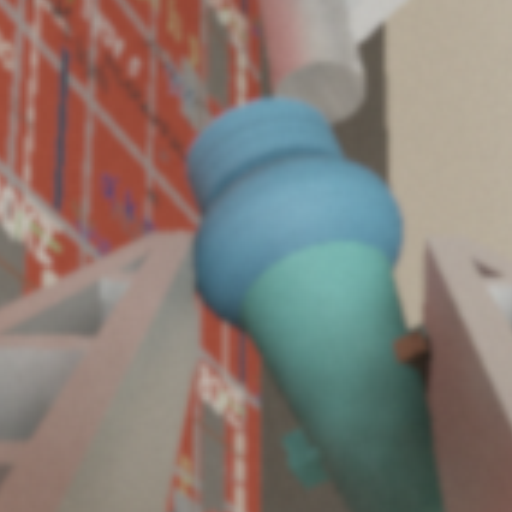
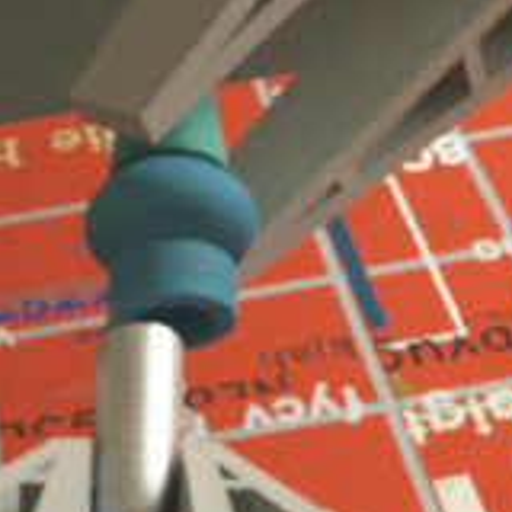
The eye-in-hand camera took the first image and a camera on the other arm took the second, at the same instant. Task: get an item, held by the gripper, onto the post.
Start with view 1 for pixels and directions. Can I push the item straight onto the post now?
Not yet. Tilt the item's back end 10° to the left, pivoting on its leading end. Shift the item 8.3 mm to the right and 2.0 mm further from the camera. Then slide it straight on.
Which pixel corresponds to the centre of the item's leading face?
(258, 153)
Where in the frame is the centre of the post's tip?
(319, 94)
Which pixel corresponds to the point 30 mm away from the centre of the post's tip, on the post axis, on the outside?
(356, 293)
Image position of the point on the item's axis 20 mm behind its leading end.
(311, 282)
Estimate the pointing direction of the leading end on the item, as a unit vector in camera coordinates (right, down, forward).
[-0.29, -0.75, 0.60]
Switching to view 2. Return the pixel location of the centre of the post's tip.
(140, 349)
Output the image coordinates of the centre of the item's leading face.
(172, 325)
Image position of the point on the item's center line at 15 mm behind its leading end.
(169, 226)
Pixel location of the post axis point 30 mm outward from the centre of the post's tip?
(146, 170)
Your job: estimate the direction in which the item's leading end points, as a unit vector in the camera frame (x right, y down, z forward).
[0.01, 0.95, -0.30]
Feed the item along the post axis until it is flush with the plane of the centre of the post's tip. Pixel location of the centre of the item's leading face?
(171, 383)
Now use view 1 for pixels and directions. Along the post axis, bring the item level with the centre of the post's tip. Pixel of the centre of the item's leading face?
(249, 94)
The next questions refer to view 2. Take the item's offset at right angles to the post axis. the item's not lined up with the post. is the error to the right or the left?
to the right
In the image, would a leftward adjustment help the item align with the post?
Yes
